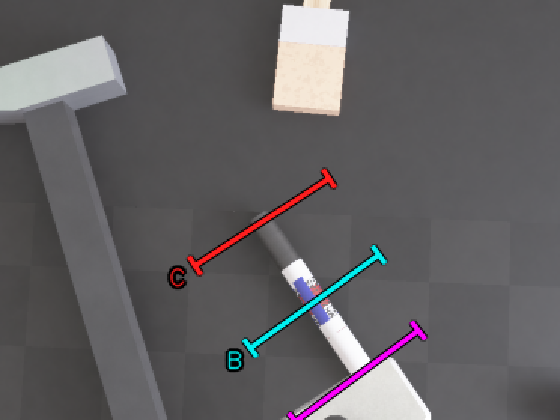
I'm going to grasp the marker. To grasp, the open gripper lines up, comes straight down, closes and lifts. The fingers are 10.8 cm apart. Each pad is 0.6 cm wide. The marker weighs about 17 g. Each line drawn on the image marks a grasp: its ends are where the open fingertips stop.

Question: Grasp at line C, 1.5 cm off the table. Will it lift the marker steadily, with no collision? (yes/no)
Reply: no
